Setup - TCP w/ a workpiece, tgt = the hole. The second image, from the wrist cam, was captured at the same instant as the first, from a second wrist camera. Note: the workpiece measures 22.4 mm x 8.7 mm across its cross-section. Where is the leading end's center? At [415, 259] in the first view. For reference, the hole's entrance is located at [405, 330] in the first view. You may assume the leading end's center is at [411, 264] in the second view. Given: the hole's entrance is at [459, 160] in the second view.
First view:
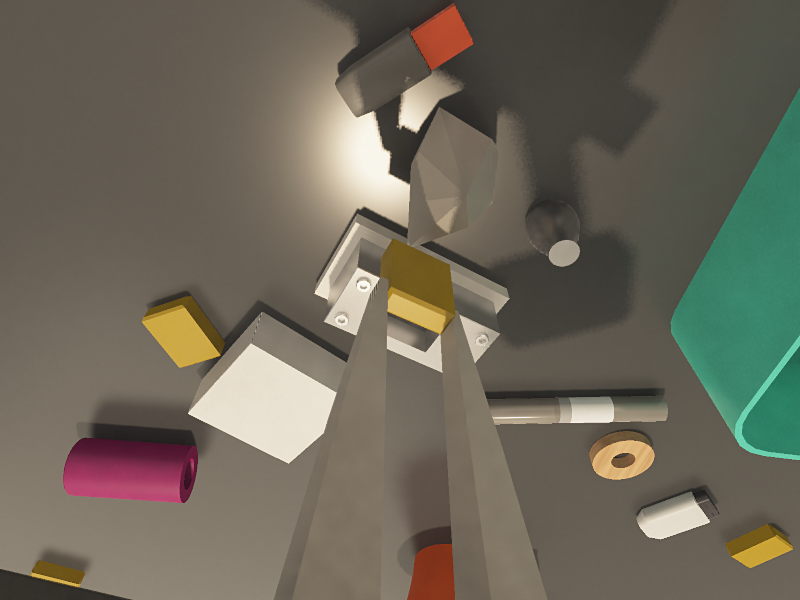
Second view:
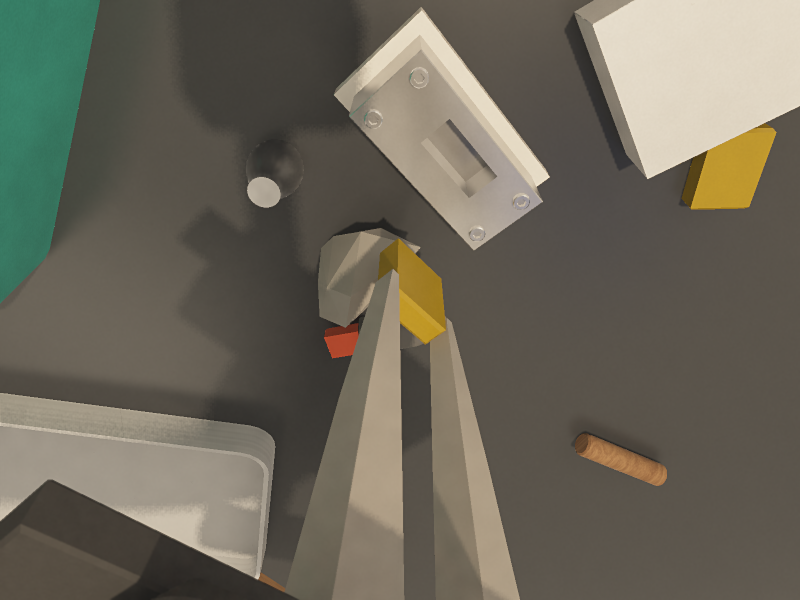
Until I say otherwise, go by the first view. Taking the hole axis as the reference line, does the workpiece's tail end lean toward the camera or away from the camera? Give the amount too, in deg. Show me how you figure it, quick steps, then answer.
Leading end at [415, 259]
30 mm back along its center line: [417, 310]
If it were straight, that would be at [417, 310]
The difference has a component of 0.0 px toward the camera
At about 2.62 px/mm, that's 0.0 / 2.62 = 0.0 mm
Its tail end leans asin(0.0 / 30) = 0° that way
So: 0°

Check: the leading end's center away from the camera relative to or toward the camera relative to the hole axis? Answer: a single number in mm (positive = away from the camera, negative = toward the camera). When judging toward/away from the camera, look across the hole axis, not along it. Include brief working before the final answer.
The first view: leading end at [415, 259], hole at [405, 330]
The second view: leading end at [411, 264], hole at [459, 160]
Let g be the gap along the axis, d the offset away from the first view's camera, and s the offset to the right in the first view
s ≈ 4.0 mm
In the first view it looks -25.0 mm out along the axis: 0.63 g + 0.78 d - 0.01 s = -25.0
In the second view it looks 30.8 mm out along the axis: 0.38 g - 0.78 d - 0.5 s = 30.8
Solving: g = 7.8 mm, d = -38.3 mm
So: -38.3

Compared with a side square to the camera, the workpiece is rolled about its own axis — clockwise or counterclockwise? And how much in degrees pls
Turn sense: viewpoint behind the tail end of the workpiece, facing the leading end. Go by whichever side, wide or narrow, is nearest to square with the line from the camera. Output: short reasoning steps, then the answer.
Across its leading end, its midline runs from [390, 247] to [440, 270]
Square to the camera, that would run from [387, 260] to [444, 258]
So it's rolled about 30° clockwise
So: 30° clockwise

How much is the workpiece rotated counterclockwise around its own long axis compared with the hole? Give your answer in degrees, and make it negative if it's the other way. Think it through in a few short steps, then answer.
Across its leading end, its midline runs from [390, 247] to [440, 270]
Matched to the hole, that would run from [390, 246] to [439, 271]
So it's rolled about 1° counterclockwise
So: 1
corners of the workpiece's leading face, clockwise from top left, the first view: [394, 240], [444, 264], [435, 277], [386, 254]
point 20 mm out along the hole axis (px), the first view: [405, 364]
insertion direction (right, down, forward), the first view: [0.00, -0.58, 0.81]
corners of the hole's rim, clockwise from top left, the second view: [420, 143], [449, 118], [497, 176], [469, 198]
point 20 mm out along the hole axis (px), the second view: [465, 185]
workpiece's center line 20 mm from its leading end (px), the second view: [411, 297]
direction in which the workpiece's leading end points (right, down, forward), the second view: [0.00, -0.58, 0.81]
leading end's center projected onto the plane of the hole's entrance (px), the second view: [410, 252]
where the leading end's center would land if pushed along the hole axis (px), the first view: [415, 248]

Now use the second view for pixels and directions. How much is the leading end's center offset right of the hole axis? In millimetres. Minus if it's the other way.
-19.6
